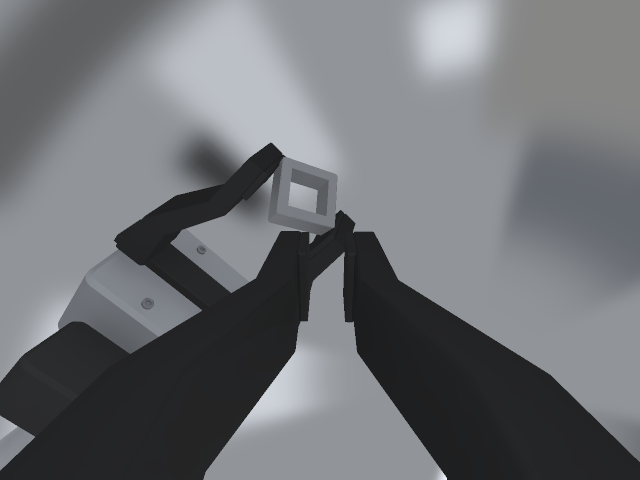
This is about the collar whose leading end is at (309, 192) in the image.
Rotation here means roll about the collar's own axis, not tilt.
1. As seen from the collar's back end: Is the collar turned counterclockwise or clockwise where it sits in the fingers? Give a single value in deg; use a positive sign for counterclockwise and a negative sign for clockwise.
-30
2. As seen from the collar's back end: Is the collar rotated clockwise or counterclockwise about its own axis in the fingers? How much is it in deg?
clockwise, 30°
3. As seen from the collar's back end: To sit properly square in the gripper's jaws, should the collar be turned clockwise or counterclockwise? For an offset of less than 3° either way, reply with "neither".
counterclockwise
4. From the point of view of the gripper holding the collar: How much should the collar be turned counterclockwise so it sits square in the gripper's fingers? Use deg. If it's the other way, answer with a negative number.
+30
